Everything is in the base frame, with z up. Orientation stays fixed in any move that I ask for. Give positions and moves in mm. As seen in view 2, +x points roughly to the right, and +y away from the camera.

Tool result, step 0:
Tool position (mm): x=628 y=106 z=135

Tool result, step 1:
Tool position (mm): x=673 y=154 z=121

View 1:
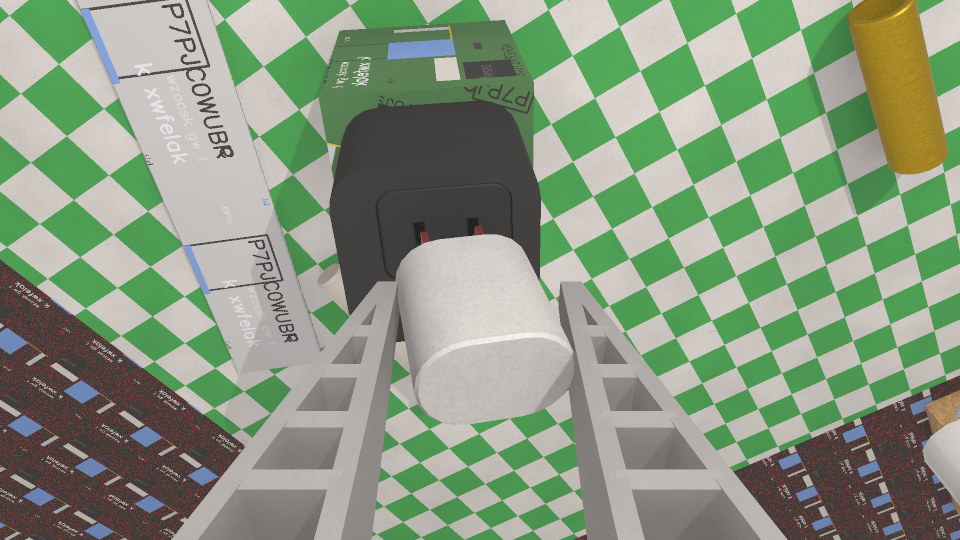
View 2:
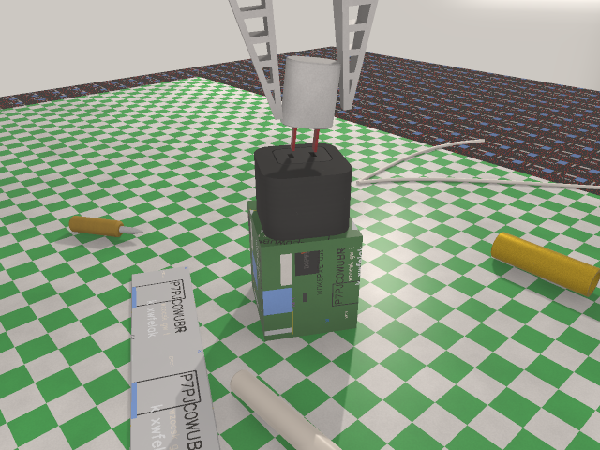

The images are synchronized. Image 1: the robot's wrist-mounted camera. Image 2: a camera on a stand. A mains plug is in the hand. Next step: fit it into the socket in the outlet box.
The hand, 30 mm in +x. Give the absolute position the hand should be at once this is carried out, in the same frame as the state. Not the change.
x=703 y=154 z=121

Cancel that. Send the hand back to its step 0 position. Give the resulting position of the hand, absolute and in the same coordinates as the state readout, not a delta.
x=628 y=106 z=135
